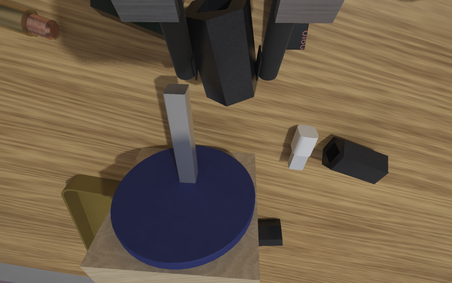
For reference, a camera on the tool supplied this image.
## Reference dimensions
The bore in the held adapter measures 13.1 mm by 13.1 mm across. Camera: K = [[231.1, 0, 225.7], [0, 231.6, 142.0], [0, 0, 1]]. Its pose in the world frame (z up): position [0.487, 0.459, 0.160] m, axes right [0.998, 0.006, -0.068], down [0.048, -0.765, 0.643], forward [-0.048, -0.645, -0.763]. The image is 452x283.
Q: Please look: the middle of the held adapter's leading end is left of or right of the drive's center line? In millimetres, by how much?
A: 32 mm right

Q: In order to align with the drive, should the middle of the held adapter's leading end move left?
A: Yes

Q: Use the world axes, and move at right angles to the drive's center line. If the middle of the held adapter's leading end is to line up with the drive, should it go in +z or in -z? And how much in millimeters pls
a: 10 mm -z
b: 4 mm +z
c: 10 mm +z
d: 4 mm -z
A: d

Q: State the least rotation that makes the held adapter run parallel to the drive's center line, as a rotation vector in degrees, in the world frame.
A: [-10, 0, -11]

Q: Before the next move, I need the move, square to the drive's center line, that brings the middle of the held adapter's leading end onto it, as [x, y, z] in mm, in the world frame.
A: [-32.9, 0.0, -4.0]

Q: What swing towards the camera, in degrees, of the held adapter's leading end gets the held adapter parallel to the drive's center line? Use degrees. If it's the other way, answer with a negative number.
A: 8

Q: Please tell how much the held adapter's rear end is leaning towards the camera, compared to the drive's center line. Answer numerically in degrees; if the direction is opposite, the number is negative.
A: 8

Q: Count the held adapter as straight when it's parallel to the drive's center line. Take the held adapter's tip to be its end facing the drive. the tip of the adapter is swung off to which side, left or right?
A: right

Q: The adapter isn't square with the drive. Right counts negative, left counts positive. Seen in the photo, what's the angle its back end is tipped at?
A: 12°

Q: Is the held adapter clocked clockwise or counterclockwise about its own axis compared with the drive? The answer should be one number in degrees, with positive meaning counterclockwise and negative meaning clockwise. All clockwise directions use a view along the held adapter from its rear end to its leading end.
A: -10

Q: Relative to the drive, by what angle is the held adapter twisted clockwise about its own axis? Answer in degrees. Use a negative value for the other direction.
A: 10

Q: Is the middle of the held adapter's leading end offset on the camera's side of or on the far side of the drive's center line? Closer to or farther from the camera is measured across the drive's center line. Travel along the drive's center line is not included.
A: Camera's side

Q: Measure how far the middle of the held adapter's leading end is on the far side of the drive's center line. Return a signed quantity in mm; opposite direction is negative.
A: -10

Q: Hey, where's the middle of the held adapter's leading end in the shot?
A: (232, 88)

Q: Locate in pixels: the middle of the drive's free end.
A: (176, 88)

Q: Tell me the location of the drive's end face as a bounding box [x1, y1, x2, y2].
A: [162, 83, 189, 94]

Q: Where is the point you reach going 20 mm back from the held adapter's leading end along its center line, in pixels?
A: (225, 55)

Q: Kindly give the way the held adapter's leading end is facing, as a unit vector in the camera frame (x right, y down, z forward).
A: [0.19, 0.64, 0.74]

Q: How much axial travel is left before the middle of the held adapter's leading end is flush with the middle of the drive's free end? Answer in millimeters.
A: 4 mm

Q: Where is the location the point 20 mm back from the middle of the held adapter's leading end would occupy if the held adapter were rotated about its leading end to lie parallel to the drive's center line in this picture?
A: (233, 51)

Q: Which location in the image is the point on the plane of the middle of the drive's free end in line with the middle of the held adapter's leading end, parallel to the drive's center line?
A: (232, 94)
